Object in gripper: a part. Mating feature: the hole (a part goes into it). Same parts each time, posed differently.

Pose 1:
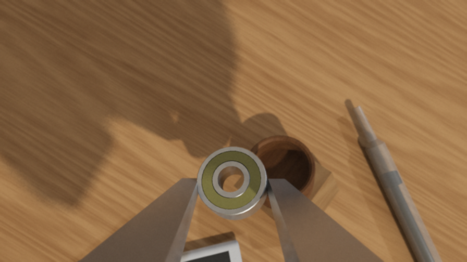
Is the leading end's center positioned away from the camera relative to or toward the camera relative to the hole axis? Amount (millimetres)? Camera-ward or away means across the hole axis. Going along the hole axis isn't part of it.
toward, 5.2 mm

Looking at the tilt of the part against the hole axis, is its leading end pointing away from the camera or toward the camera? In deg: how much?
away, 2°

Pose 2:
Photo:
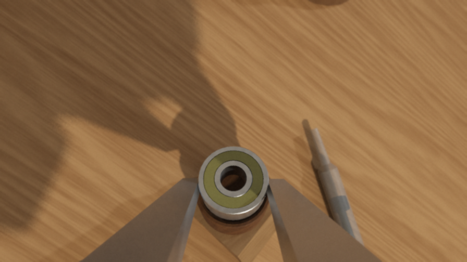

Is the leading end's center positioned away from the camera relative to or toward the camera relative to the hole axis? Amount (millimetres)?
0.0 mm

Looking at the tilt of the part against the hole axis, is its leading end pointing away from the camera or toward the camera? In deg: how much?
0°

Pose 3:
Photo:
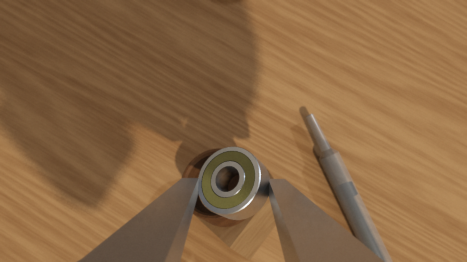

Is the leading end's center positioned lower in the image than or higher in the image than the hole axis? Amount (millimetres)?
lower, 3.8 mm

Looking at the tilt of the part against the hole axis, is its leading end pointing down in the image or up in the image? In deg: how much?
0°

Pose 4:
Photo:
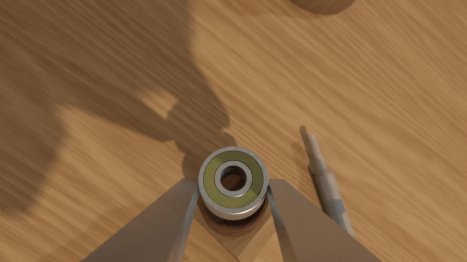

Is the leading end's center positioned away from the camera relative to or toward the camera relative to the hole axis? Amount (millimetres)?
away, 0.1 mm

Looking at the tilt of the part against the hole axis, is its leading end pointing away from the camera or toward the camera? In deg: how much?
0°

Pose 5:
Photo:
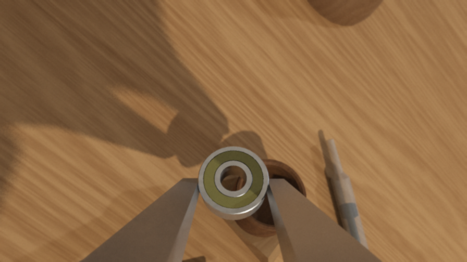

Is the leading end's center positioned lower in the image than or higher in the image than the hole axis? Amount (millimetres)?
0.0 mm

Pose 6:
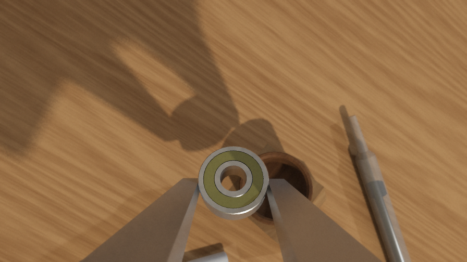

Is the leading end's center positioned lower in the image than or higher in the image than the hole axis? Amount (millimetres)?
lower, 0.8 mm

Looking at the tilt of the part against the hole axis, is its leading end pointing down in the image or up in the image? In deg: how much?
down, 9°

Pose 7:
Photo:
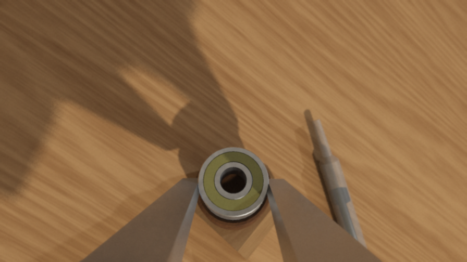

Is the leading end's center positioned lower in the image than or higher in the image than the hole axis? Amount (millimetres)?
0.0 mm

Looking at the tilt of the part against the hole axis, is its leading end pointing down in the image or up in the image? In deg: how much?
0°

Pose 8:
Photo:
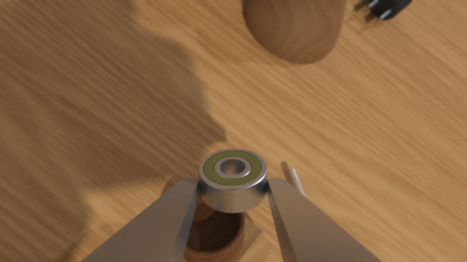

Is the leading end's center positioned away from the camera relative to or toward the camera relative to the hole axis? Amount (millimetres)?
away, 4.0 mm

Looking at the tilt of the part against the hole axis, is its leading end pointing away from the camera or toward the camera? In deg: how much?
toward, 20°
